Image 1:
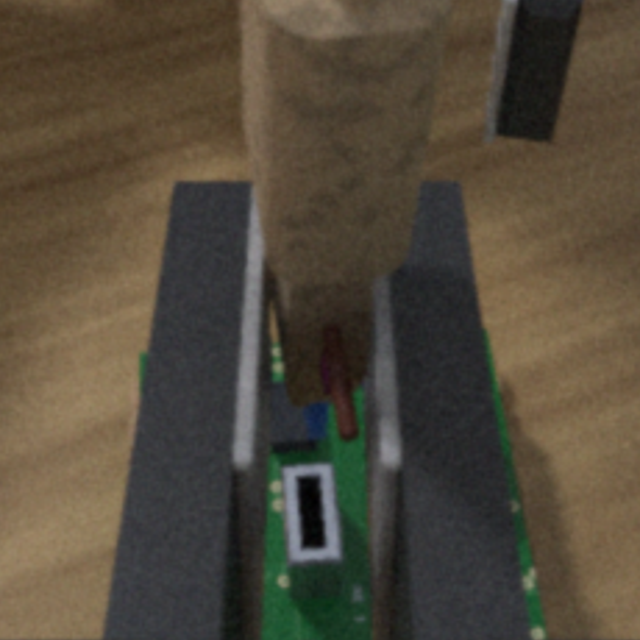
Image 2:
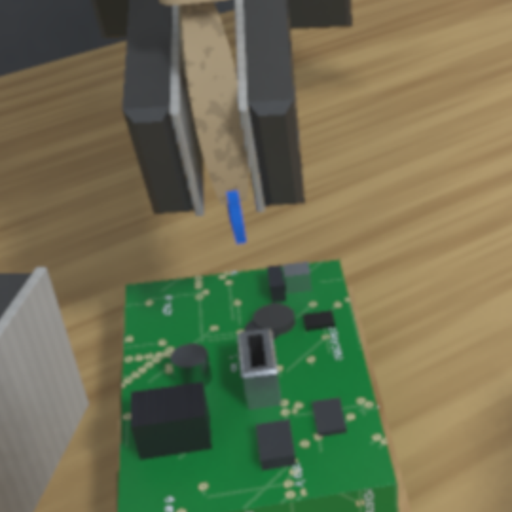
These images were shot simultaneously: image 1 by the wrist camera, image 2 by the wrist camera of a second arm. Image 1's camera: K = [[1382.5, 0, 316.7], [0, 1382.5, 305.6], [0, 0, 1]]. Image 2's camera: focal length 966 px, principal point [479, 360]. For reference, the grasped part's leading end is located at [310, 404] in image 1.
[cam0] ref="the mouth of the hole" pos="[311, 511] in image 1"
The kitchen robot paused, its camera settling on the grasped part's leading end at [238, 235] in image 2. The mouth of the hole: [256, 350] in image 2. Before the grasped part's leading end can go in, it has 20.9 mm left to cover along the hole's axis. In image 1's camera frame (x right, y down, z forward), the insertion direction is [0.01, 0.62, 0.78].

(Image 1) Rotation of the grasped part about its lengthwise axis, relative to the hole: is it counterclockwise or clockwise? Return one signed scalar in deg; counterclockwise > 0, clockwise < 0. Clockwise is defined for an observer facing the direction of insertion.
4

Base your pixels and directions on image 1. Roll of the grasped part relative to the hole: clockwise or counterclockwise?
Counterclockwise

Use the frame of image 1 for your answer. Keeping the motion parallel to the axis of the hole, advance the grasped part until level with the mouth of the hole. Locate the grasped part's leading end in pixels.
[312, 525]

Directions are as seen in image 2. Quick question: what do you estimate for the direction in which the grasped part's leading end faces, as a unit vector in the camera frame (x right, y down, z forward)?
[0.04, 0.85, 0.52]

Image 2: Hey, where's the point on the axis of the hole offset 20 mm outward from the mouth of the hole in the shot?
[240, 246]

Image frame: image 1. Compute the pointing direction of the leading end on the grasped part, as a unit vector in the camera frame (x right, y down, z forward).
[-0.03, 0.48, 0.87]

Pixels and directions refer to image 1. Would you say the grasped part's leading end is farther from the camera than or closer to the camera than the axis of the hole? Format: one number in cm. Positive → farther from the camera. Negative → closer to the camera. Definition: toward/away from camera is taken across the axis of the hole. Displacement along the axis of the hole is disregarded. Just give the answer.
-0.15

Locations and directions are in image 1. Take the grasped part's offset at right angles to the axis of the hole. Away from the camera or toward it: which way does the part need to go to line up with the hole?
away

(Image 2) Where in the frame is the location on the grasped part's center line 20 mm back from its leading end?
[214, 101]

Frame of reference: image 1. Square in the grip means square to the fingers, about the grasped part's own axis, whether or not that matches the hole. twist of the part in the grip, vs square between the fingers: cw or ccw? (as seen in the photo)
ccw

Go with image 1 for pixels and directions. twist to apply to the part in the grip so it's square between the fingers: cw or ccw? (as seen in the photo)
cw

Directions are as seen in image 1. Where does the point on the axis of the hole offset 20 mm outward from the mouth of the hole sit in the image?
[308, 395]

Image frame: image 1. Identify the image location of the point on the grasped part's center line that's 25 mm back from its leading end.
[319, 254]

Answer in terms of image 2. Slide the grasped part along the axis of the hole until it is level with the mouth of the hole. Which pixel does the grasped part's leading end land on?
[255, 344]

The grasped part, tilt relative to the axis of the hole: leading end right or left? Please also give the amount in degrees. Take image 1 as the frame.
2 degrees left

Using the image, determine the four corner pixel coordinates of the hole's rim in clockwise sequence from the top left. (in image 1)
[295, 475], [320, 474], [327, 548], [301, 550]

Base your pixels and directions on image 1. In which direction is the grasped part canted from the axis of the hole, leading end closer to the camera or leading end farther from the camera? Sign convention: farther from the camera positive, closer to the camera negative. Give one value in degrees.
10

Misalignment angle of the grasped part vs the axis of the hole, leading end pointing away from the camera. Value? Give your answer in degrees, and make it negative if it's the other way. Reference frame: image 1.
10
